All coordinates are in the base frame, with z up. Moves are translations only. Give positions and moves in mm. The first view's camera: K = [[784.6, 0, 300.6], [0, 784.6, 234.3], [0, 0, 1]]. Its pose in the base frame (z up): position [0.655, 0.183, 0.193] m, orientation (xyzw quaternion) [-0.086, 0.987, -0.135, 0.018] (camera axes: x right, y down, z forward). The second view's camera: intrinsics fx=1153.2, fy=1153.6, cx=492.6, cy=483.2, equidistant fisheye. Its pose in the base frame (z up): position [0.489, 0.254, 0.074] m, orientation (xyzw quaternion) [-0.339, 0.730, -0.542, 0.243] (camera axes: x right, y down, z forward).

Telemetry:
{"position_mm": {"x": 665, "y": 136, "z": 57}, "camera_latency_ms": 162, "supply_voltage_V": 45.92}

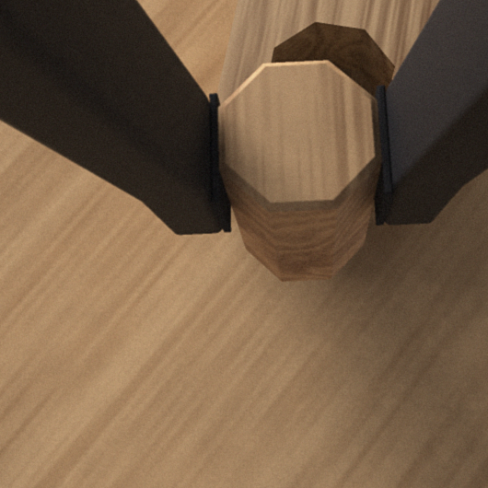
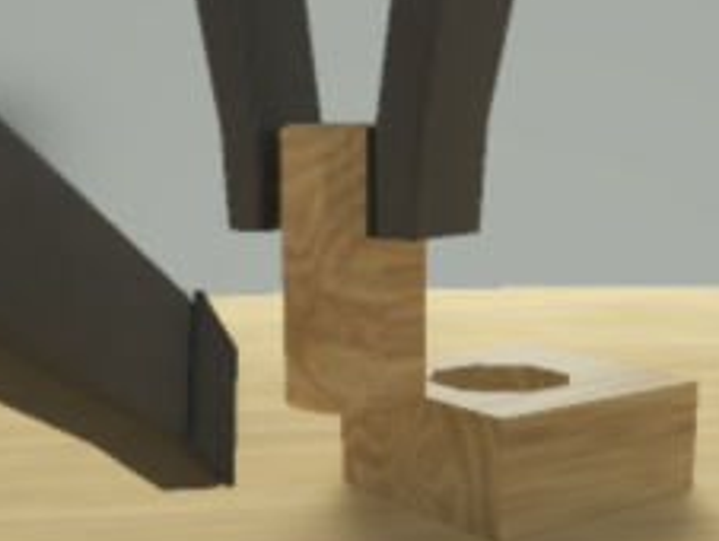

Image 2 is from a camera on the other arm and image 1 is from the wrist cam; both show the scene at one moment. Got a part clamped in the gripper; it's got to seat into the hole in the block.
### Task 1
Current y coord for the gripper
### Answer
136

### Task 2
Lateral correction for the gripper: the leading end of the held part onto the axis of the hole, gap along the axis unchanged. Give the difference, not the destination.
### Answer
{"x": 0, "y": -36, "z": 0}

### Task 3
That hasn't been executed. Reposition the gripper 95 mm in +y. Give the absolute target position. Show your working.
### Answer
Now at {"x": 665, "y": 136, "z": 57}
Move by {"x": 0, "y": 95, "z": 0}
x: 665 + 0 = 665
y: 136 + 95 = 231
z: 57 + 0 = 57
Answer: {"x": 665, "y": 231, "z": 57}
